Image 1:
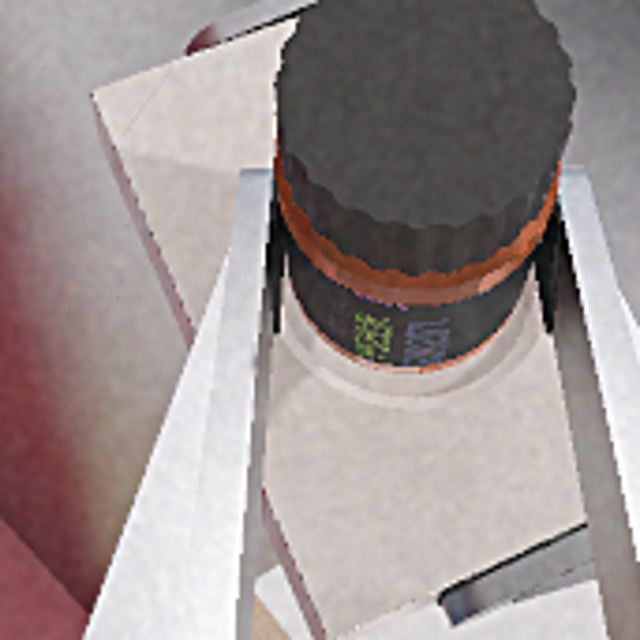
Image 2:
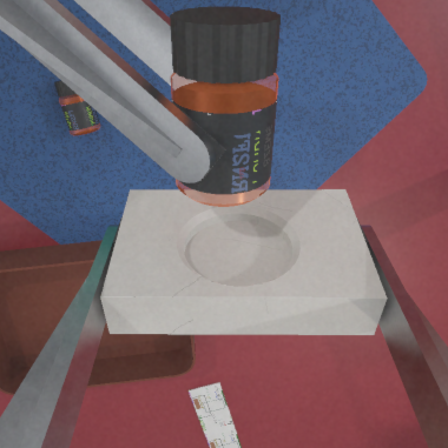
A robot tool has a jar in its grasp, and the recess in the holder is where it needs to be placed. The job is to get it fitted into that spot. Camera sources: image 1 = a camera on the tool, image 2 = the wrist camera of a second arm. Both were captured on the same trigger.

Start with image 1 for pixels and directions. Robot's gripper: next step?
Swing the jar's rear end 4° to the right and 3° further from the camera, pivoting on its leading end. Shift the jar 6.8 mm further from the camera. Then slide it straight in.
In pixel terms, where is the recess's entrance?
(407, 265)
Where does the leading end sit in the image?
(405, 263)
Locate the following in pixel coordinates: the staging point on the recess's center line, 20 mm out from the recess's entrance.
(427, 202)
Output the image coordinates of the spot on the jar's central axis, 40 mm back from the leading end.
(421, 113)
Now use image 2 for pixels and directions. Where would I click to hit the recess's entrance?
(238, 241)
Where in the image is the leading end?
(222, 186)
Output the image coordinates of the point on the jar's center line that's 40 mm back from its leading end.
(225, 38)
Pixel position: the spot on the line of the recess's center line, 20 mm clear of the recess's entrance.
(240, 186)
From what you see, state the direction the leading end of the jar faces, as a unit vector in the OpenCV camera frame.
[0.00, 0.82, 0.57]
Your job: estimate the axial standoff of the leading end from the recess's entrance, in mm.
17.0 mm
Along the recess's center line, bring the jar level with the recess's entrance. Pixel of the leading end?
(222, 231)
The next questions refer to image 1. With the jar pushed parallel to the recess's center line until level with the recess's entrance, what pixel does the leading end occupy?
(389, 312)
